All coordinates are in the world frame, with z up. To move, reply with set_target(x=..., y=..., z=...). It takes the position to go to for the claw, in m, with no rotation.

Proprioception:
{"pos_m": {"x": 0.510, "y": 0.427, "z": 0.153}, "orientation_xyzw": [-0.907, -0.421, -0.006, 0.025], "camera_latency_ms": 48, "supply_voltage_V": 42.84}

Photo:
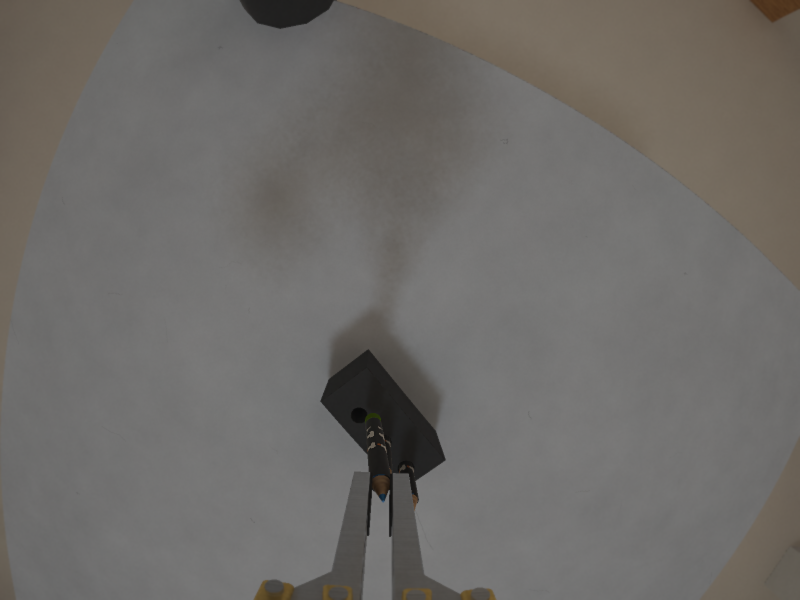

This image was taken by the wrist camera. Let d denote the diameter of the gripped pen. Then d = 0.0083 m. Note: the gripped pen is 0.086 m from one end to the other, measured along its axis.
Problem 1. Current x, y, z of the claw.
{"x": 0.510, "y": 0.427, "z": 0.153}
